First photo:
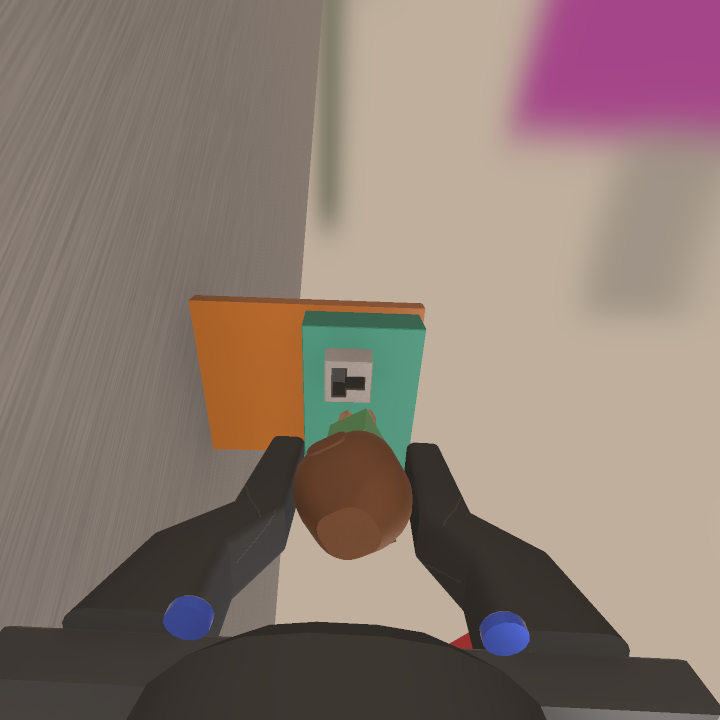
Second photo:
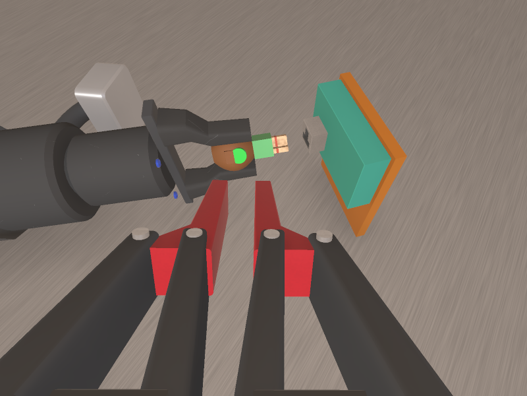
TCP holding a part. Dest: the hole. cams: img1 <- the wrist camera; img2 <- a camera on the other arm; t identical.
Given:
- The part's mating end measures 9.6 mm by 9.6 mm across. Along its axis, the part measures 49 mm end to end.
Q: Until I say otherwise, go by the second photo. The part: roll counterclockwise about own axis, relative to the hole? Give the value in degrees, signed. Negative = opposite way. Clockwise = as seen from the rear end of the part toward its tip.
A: 31
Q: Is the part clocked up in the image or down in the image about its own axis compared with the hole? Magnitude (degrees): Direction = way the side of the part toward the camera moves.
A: Up, 31°
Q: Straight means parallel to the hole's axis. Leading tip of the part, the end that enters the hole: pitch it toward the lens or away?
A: Away
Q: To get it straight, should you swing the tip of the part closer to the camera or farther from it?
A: farther
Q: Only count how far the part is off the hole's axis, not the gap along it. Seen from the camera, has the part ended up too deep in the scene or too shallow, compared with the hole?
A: Too shallow
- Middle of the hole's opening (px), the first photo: (348, 383)
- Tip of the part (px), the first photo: (360, 419)
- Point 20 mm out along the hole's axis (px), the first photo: (348, 417)
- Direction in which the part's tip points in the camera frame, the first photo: [0.04, -0.31, 0.95]
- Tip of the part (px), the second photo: (287, 141)
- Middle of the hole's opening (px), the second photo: (306, 136)
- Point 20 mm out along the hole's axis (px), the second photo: (277, 142)
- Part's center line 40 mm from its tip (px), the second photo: (226, 151)
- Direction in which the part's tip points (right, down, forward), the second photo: [0.99, -0.15, -0.02]
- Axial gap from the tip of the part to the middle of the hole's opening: 15.1 mm
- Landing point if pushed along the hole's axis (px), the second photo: (309, 137)
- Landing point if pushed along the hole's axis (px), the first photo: (358, 393)
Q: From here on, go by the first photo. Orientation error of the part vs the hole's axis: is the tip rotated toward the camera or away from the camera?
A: Away
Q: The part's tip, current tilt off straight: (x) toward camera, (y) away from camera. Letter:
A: y
